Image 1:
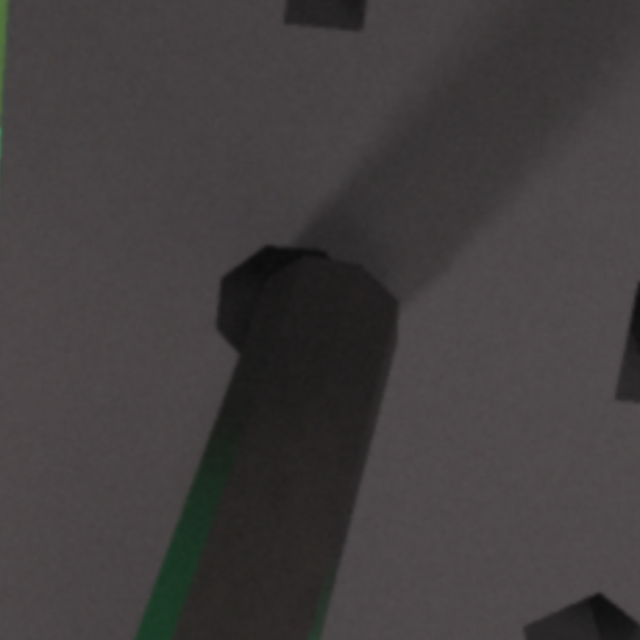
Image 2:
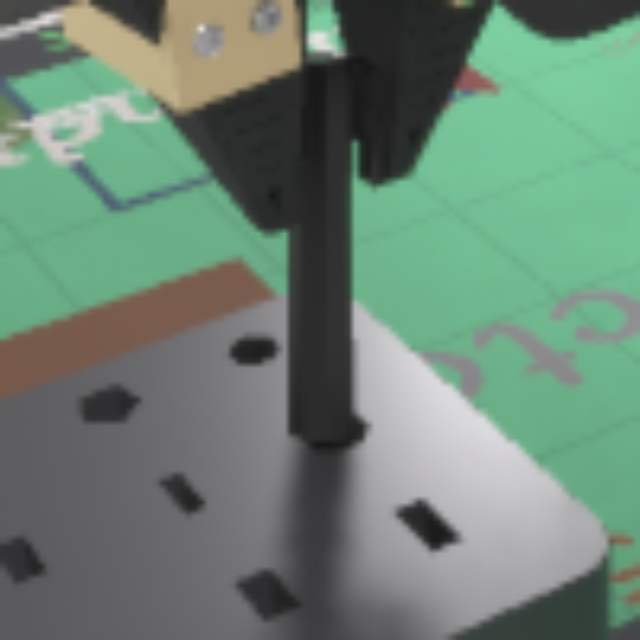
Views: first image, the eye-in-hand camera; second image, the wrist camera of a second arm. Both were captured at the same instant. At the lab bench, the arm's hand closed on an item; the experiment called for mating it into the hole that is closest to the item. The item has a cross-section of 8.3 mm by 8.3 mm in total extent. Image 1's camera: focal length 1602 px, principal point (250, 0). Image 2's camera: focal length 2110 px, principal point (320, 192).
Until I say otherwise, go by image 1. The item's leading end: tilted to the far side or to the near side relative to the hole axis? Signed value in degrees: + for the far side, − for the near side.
-14
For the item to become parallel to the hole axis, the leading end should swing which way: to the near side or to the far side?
far side
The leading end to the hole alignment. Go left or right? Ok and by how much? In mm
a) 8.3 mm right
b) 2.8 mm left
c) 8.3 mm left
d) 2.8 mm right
b
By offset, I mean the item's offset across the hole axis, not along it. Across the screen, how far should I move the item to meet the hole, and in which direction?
2.8 mm to the left
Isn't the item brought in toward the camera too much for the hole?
Yes
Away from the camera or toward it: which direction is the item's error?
Toward the camera.
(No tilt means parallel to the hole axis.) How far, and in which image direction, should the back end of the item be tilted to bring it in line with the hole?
16° to the right
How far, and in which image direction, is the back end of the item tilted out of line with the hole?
16° to the left
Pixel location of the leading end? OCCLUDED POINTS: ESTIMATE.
(332, 309)
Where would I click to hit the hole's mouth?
(287, 309)
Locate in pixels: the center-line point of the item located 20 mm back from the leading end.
(249, 573)
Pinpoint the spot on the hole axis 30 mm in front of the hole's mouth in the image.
(301, 637)
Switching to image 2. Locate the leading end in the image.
(321, 433)
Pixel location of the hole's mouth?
(335, 431)
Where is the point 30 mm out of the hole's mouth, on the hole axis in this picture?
(317, 246)
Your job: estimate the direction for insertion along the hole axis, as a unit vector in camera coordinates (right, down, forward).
[0.08, 0.86, 0.51]
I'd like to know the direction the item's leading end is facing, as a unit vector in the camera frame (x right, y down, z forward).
[0.01, 0.99, 0.17]
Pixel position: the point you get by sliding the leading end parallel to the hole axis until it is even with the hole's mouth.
(322, 442)
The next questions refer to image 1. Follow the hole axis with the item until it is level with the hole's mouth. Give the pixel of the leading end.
(331, 296)
